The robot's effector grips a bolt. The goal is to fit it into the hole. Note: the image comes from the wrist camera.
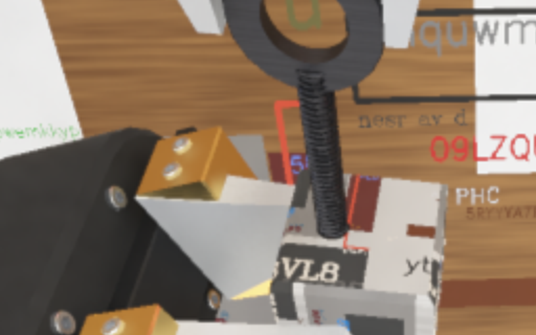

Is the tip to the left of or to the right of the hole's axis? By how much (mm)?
0.0 mm
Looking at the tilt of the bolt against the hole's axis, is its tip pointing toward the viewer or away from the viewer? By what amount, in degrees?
0.0°
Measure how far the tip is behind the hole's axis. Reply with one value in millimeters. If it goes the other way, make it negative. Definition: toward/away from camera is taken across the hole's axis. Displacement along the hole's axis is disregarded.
0.1
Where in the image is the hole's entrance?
(332, 227)
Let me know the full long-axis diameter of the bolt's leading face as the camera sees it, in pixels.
31 px
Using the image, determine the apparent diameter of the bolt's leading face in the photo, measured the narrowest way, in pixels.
23 px
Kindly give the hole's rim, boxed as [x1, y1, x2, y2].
[315, 215, 349, 239]
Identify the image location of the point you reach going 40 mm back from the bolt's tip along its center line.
(308, 31)
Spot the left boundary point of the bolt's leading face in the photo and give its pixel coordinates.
(317, 227)
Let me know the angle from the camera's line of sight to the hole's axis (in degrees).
43.5°
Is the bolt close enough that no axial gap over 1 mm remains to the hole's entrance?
yes
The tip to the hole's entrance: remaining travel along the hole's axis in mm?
0.2 mm
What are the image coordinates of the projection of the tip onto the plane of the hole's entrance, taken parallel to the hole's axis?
(332, 226)
